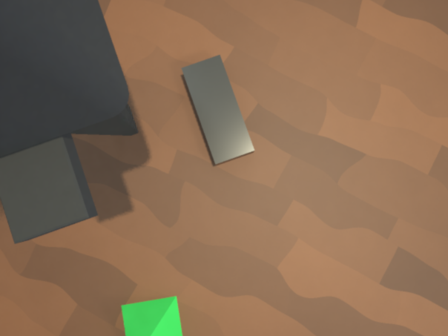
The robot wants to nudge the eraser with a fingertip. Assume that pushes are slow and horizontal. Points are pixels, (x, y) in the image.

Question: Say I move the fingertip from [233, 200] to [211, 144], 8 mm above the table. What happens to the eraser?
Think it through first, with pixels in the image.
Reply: In the image, it goes mostly up.
The center of mass is at [218, 111].
The push's line passes left of the center of mass.
Pushing up, left of the center of mass, turns it clockwise.
Answer: It slides, and turns clockwise by about 10° (seen from above).
